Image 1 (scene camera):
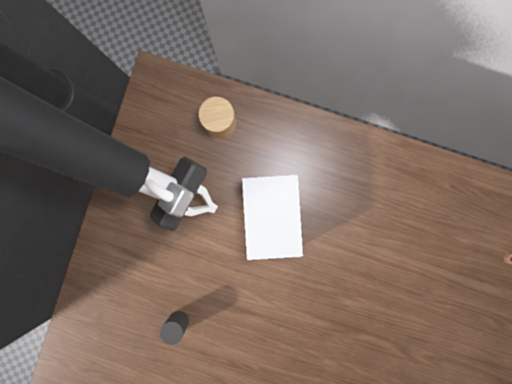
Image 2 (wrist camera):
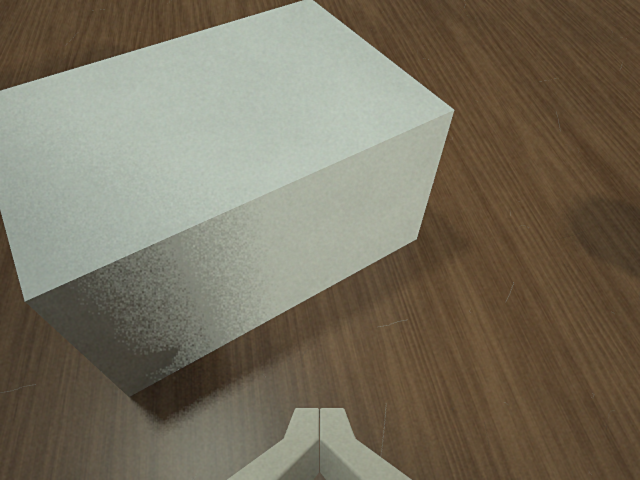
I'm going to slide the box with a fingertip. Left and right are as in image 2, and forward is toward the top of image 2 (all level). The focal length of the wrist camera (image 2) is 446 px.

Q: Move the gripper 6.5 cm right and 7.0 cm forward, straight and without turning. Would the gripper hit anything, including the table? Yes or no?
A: No
